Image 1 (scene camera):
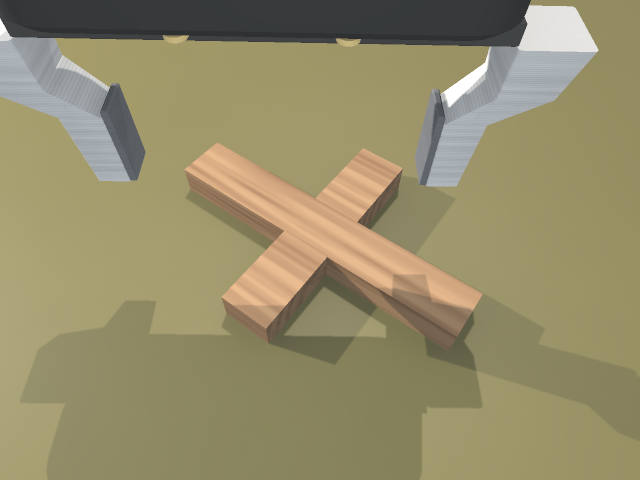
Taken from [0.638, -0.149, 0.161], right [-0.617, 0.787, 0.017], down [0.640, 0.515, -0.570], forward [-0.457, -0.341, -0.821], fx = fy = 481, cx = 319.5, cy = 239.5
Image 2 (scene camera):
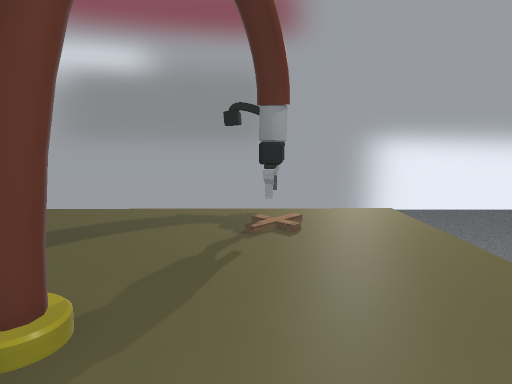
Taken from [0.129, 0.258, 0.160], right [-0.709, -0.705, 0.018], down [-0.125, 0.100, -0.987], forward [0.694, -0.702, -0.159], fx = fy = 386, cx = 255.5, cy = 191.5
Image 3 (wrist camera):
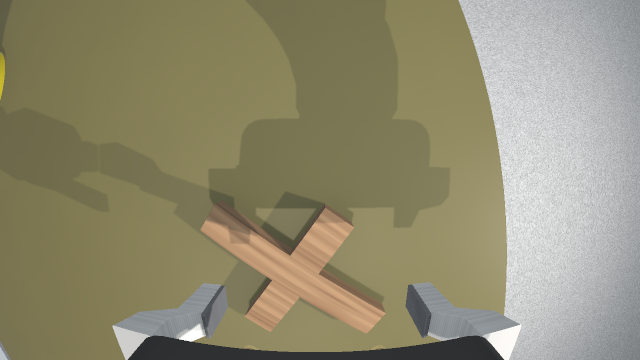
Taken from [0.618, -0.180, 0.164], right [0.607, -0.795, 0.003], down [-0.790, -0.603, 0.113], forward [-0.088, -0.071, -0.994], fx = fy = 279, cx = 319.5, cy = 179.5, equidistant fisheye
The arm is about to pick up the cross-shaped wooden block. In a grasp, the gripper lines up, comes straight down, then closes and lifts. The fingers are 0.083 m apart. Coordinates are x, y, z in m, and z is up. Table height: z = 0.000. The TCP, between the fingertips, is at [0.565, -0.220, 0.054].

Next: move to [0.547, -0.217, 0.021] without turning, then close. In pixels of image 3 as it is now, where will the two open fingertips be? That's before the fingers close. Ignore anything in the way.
[224, 284] and [366, 286]

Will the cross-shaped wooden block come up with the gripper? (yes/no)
no
